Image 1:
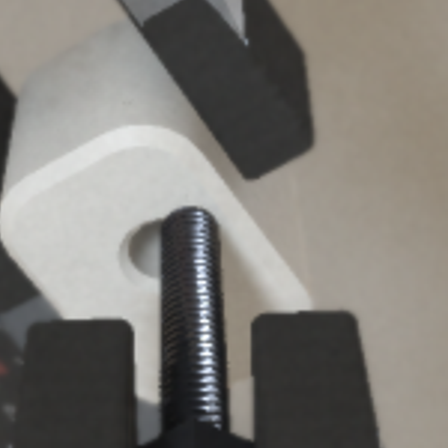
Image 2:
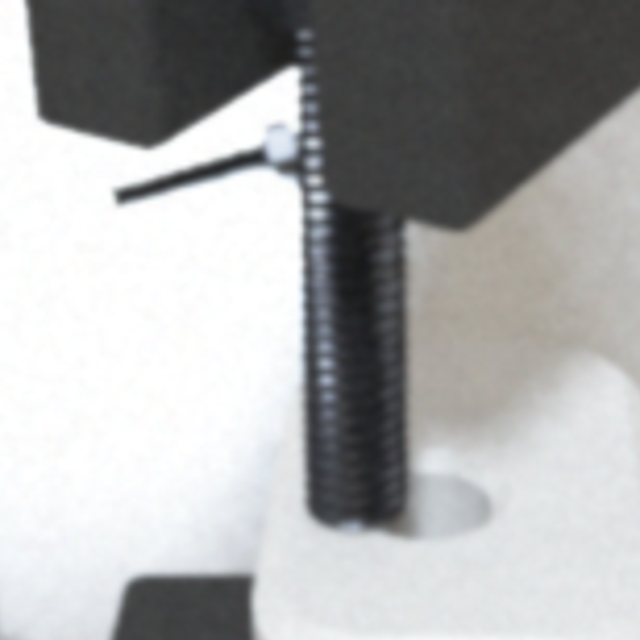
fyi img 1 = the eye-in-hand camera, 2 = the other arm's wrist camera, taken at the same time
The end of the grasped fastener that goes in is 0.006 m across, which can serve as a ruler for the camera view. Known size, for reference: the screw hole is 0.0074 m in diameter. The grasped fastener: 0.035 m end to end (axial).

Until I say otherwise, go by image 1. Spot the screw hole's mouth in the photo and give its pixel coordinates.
x=165, y=256
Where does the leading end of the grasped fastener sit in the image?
x=189, y=229
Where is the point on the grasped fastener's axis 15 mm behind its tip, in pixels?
x=192, y=338
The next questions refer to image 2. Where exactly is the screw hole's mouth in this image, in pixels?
x=426, y=492
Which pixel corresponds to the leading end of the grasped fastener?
x=357, y=505
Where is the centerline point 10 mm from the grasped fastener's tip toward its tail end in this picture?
x=354, y=342
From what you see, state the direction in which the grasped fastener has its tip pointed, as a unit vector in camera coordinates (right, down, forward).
[0.00, 0.97, 0.26]
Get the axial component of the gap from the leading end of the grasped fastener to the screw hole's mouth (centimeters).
0.01
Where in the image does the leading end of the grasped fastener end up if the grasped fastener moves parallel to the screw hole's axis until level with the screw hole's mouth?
x=357, y=508
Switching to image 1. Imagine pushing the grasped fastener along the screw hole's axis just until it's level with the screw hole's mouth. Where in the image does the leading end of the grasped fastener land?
x=189, y=228
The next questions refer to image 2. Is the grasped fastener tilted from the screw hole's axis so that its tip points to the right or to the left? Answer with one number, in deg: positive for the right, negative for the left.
0
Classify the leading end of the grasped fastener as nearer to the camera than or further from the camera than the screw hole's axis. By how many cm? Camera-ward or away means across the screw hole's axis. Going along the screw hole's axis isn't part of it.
0.14 cm nearer
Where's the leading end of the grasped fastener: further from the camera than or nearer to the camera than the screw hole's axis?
nearer
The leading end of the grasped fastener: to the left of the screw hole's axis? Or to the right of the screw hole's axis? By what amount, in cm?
0.39 cm left
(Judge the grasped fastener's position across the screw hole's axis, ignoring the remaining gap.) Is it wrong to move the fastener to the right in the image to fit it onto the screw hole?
No
